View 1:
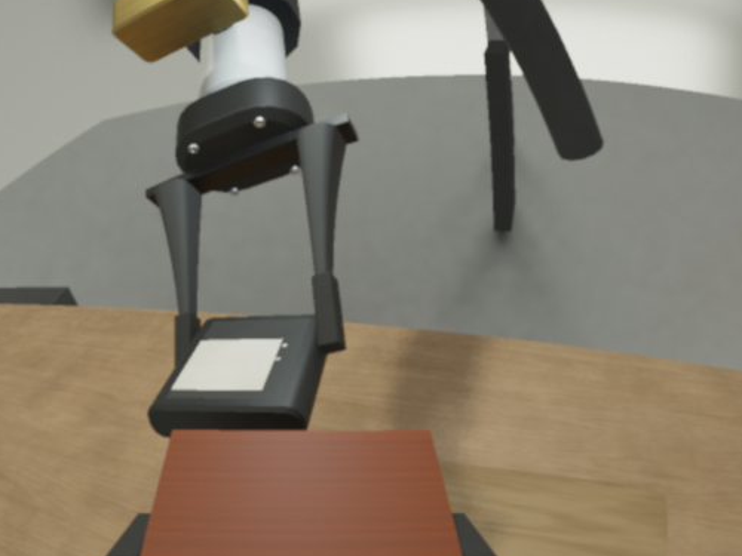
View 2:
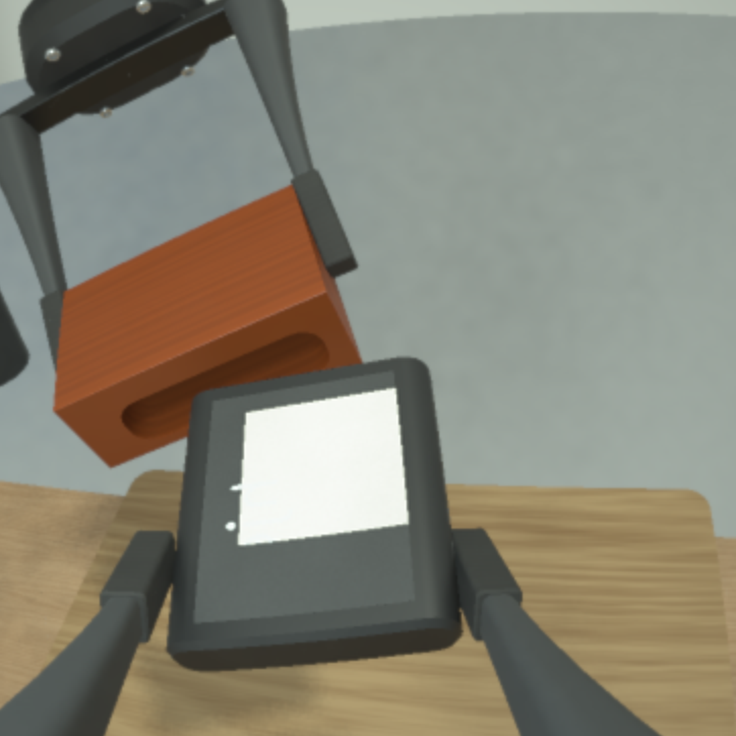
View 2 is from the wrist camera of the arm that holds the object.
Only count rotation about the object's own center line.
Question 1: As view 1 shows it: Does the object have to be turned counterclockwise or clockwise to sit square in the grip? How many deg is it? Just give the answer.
Counterclockwise, 14°
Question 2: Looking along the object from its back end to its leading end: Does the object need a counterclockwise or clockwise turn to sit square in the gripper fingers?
Clockwise
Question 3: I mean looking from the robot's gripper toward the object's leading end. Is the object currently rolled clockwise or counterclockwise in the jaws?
Counterclockwise
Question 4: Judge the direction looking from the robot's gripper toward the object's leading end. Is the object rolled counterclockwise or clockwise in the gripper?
Counterclockwise
